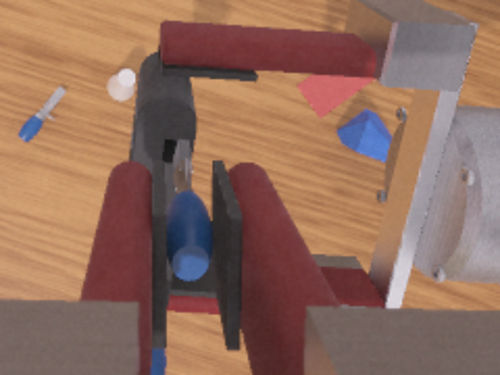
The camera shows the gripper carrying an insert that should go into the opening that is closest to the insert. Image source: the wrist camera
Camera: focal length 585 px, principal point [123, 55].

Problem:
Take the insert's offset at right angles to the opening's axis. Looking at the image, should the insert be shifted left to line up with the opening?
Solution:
Yes
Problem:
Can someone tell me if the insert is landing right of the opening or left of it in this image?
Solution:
It's landing right of it.
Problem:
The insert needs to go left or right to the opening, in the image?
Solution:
Left
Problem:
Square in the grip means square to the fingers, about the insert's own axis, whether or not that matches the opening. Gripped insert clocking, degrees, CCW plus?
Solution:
-14°
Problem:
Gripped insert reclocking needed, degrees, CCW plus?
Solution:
+14°
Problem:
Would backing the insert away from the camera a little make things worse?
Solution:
No
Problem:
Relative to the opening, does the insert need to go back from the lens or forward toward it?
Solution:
Back from the lens, 2 mm.
